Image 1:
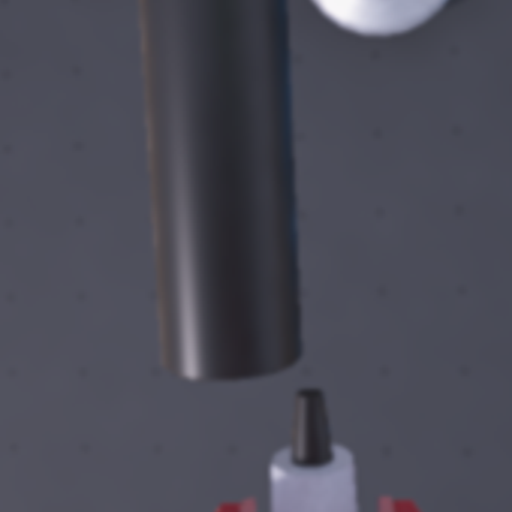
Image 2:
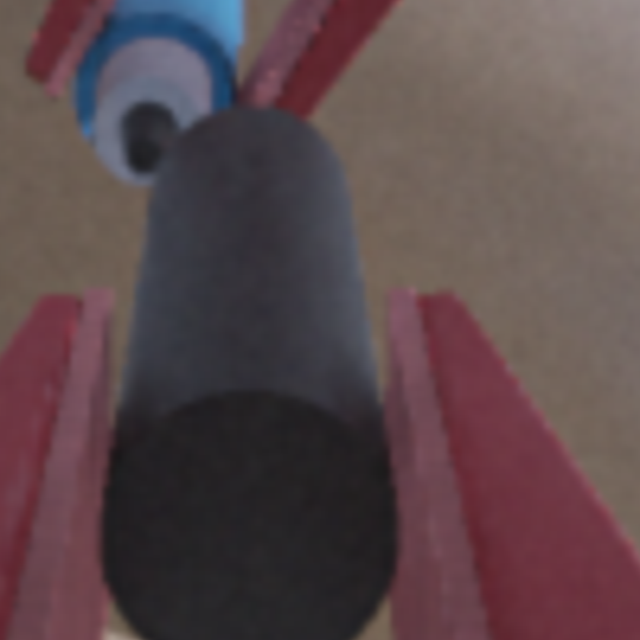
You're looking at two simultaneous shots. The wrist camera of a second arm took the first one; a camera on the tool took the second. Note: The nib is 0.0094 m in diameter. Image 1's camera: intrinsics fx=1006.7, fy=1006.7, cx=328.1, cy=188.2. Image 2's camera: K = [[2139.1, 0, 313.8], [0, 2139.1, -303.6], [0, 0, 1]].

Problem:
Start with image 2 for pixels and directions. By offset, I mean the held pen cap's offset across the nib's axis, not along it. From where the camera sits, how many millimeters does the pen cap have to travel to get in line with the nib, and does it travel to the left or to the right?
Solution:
7.8 mm, to the left

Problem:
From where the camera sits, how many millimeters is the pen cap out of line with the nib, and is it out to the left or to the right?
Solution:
7.8 mm, to the right

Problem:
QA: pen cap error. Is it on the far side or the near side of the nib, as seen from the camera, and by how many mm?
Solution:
Far side, 1.1 mm

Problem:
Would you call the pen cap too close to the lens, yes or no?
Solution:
No

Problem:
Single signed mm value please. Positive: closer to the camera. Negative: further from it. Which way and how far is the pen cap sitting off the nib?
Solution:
-1.1
